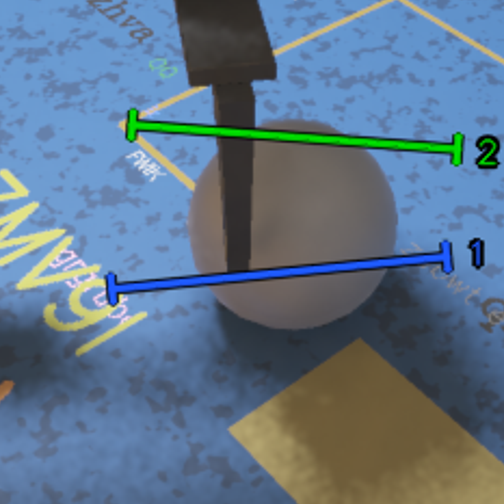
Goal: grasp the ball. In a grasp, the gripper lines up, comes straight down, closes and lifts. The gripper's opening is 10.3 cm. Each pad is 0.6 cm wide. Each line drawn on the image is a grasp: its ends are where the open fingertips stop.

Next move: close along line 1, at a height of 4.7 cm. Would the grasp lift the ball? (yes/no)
no
